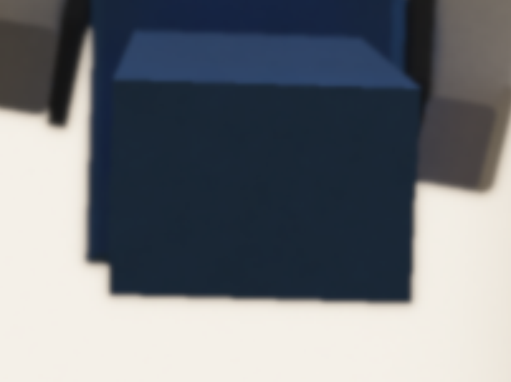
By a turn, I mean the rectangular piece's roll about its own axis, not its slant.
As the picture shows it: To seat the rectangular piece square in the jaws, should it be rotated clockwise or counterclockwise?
clockwise

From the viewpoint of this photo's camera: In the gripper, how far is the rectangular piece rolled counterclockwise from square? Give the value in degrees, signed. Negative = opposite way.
8

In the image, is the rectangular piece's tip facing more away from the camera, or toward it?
toward

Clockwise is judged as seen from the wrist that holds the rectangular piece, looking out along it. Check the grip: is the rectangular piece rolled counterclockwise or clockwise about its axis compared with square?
clockwise
